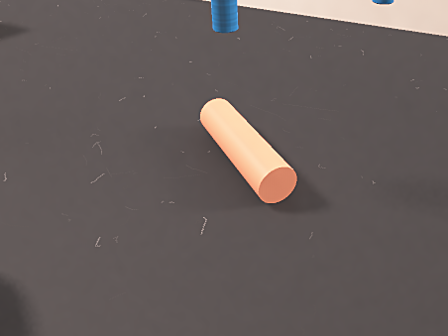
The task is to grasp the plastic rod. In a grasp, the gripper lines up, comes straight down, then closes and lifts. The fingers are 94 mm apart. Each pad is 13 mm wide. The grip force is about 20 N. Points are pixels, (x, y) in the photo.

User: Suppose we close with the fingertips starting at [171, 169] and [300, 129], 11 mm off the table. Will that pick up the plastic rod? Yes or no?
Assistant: Yes
